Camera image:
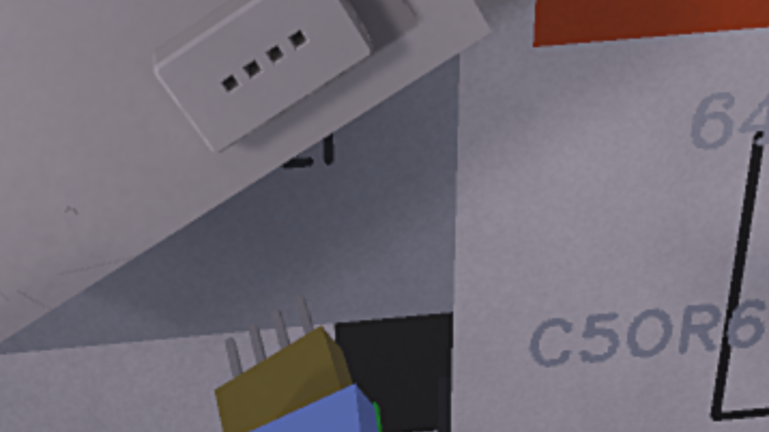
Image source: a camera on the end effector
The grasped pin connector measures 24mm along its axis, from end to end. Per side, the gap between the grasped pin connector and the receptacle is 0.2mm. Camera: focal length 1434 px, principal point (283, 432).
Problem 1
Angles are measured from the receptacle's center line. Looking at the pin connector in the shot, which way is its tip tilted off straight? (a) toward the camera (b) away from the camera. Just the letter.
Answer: a
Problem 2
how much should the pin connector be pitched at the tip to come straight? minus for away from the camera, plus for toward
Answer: -7°
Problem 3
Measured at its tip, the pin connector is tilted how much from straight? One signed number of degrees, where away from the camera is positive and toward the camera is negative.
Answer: -7°
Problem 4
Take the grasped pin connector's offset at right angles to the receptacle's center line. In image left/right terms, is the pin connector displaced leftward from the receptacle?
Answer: Yes
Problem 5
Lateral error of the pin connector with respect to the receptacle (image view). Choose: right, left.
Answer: Left
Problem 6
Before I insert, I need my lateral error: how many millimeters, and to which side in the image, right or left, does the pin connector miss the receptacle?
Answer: 4.5 mm, left
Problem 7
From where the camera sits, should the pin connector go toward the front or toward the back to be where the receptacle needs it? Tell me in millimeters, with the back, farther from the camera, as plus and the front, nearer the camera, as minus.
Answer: -16.7 mm
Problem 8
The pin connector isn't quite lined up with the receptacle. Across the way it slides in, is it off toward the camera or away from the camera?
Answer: away
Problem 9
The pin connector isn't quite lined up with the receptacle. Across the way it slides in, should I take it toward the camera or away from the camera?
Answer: toward
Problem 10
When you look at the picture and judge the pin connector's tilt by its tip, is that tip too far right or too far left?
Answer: The tip is too far left.
